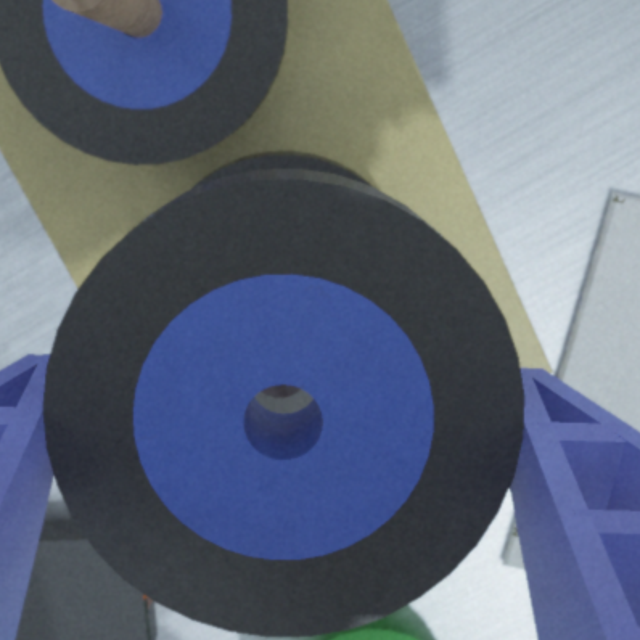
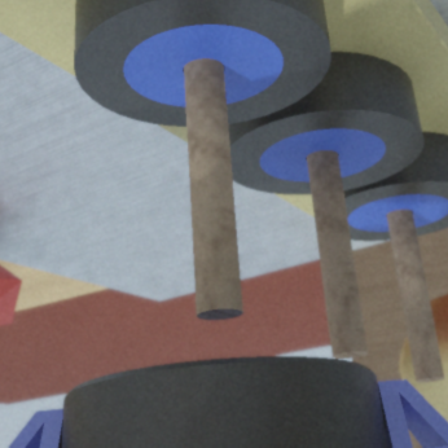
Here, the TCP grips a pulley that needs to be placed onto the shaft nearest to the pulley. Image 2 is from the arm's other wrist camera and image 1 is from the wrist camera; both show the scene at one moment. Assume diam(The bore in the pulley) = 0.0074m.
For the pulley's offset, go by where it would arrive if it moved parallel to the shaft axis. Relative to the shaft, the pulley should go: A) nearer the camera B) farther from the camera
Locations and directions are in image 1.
B
